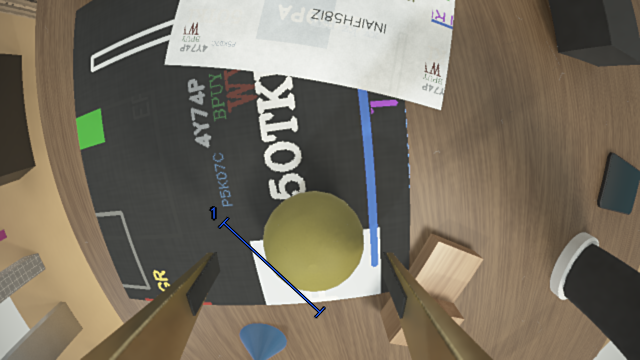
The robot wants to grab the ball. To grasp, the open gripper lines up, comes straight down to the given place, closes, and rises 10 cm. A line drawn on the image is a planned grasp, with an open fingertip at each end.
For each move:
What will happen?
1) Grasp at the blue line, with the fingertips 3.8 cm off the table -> It slips out as the fingers close.
